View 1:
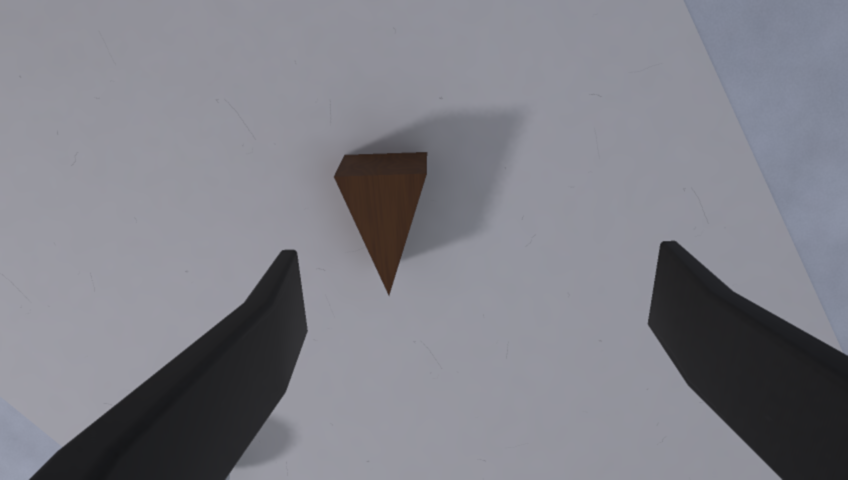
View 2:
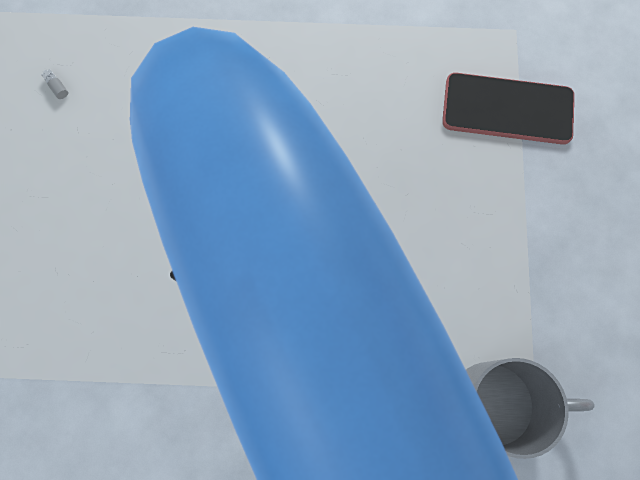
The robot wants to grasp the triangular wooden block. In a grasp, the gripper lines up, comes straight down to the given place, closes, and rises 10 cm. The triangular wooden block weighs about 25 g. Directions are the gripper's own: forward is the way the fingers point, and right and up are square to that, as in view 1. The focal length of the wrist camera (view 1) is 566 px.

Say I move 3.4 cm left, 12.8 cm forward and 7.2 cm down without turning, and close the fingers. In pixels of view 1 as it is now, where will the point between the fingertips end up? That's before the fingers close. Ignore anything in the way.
(386, 289)

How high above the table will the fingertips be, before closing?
1.9 cm

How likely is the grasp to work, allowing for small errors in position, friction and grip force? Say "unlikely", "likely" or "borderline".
likely
